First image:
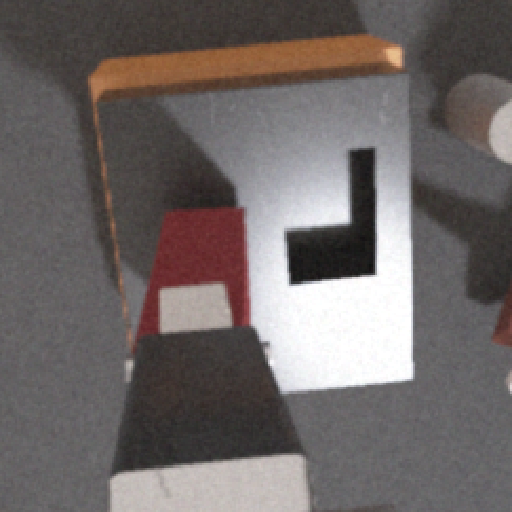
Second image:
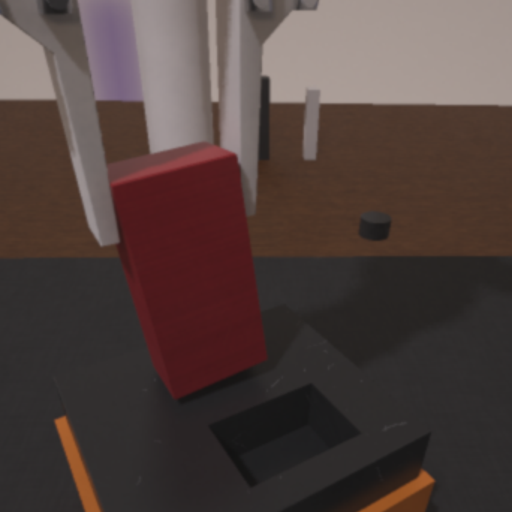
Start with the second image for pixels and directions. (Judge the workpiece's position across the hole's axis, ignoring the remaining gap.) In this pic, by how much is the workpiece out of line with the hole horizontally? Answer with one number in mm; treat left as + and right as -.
+27 mm
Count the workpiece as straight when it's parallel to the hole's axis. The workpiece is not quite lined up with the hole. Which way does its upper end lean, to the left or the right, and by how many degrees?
To the left, 7°
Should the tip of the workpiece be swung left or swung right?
It should be swung left.
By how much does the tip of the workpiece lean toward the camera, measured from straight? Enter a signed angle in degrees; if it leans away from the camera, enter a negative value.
2°
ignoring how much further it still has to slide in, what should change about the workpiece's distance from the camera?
make it closer
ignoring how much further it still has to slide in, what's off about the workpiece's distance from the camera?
it's too far
